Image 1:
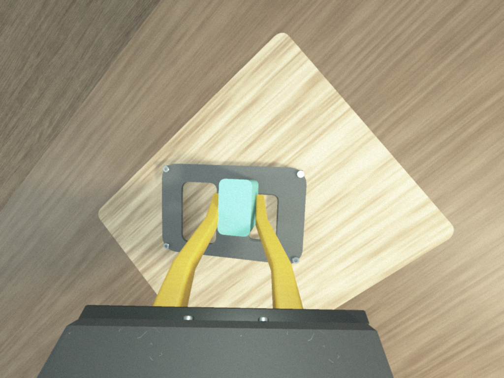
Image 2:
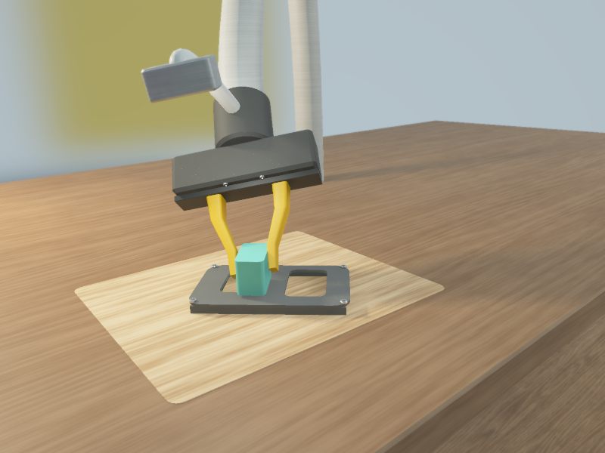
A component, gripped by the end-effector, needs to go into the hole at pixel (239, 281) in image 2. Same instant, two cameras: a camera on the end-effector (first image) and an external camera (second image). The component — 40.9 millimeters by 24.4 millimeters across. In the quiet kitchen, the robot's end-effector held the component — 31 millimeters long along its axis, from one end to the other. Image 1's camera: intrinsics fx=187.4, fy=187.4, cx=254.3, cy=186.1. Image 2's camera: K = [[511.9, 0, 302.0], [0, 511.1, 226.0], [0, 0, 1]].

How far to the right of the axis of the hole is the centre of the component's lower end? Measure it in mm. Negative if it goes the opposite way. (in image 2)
13
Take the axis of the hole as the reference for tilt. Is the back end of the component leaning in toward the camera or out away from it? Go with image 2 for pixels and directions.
toward
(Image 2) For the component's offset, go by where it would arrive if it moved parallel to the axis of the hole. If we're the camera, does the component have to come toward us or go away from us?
away from us
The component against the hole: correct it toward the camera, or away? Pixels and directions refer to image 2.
away
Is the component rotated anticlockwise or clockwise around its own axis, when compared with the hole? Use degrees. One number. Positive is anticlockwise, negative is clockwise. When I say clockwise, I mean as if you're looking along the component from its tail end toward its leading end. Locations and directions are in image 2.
0
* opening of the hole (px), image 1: (262, 218)
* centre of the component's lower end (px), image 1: (243, 202)
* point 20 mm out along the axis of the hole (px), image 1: (259, 224)
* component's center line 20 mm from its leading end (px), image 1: (238, 205)
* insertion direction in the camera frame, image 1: [0.16, -0.08, 0.98]
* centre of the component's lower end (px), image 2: (254, 284)
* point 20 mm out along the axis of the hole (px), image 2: (237, 261)
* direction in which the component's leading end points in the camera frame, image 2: [0.03, 0.94, 0.34]
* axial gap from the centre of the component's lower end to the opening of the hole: 3 mm
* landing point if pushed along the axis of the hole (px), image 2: (254, 288)
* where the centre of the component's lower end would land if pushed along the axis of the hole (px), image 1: (244, 201)
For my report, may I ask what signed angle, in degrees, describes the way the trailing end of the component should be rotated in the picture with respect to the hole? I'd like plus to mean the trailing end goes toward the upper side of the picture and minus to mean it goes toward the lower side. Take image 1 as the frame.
-2°
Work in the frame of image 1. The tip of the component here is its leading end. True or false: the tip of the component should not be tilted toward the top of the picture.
False
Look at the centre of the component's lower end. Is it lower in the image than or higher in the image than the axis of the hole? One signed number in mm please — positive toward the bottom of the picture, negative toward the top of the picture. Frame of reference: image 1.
-14
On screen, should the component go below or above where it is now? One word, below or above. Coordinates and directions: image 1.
below
